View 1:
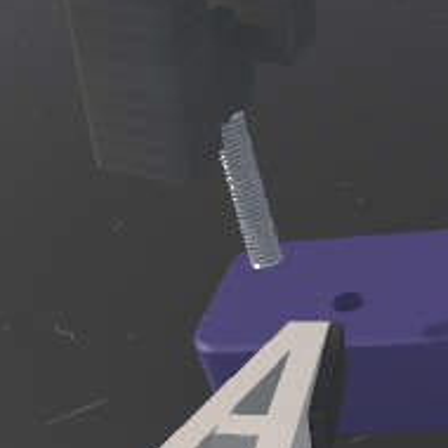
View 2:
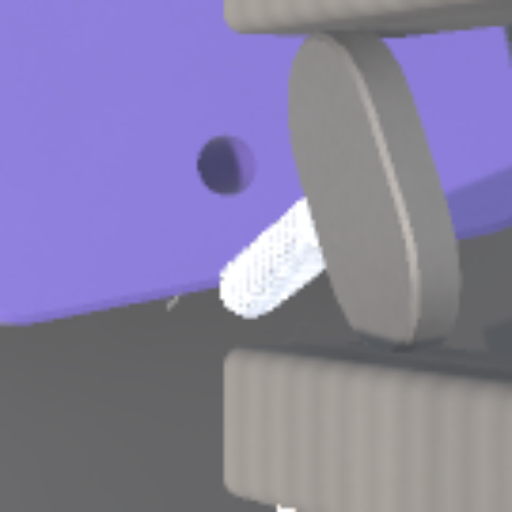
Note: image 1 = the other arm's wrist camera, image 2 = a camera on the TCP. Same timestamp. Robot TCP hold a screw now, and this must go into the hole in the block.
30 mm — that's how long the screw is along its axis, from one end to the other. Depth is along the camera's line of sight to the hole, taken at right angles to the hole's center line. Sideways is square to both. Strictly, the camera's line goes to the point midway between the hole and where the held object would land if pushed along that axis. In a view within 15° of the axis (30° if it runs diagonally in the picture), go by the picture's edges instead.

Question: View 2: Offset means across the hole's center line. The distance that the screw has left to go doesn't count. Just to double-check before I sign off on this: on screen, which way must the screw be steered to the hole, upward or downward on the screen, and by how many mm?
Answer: Upward, 8.6 mm
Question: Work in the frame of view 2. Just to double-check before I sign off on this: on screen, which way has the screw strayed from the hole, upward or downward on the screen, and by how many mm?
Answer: Downward, 8.6 mm
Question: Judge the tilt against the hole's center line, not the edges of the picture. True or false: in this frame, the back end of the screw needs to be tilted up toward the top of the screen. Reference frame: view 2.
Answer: False
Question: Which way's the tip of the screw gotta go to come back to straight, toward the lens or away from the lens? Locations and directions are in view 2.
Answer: Toward
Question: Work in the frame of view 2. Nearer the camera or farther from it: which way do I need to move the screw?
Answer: Farther from it.
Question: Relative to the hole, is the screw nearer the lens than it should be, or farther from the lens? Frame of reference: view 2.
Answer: Nearer
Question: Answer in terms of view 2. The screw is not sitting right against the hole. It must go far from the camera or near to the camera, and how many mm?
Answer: Far from the camera, by 5.0 mm.
